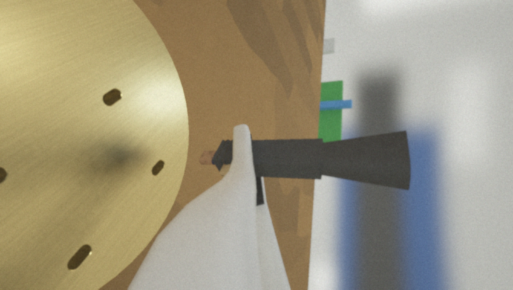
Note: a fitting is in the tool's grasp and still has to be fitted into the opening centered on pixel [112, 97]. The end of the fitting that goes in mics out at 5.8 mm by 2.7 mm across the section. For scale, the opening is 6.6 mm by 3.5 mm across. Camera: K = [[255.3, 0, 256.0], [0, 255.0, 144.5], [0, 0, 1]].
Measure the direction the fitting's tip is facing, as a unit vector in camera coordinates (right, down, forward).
[-0.91, 0.01, 0.42]
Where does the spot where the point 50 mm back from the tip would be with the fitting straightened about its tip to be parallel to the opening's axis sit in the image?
(349, 159)
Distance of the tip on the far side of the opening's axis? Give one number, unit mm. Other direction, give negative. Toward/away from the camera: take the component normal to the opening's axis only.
23.8
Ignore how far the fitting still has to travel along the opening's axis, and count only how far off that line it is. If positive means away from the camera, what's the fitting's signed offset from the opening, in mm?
+23.8 mm
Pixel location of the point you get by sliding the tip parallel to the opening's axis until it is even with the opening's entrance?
(174, 157)
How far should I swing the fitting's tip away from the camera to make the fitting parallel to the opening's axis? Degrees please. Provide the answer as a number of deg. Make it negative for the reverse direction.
0
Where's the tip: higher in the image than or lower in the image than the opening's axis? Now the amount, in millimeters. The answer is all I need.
lower, 20.8 mm
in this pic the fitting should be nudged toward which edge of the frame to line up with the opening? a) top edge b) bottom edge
a
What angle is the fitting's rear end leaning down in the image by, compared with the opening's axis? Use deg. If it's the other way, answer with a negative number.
0
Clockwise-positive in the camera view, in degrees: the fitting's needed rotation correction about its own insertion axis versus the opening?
7°
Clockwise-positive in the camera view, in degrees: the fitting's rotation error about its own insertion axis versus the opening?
-7°
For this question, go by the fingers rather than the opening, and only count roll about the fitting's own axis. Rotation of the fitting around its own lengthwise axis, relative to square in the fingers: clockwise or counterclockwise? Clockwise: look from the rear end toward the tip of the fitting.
counterclockwise
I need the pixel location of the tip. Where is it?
(203, 157)
